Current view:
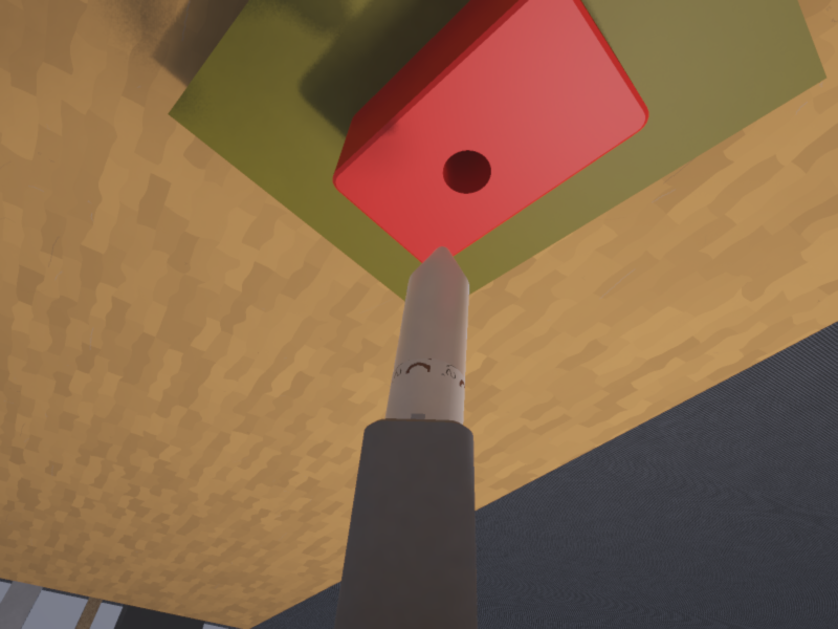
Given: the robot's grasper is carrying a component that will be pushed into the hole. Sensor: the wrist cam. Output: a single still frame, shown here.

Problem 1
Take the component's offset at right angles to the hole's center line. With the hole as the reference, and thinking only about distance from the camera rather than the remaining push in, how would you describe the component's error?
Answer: Closer to the camera than the target

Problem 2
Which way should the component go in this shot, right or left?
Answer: It should go right.

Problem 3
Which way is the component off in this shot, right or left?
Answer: It's off to the left.

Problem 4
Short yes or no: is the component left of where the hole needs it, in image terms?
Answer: Yes

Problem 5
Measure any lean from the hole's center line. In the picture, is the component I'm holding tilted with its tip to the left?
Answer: No

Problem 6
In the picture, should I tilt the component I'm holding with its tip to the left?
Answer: Yes
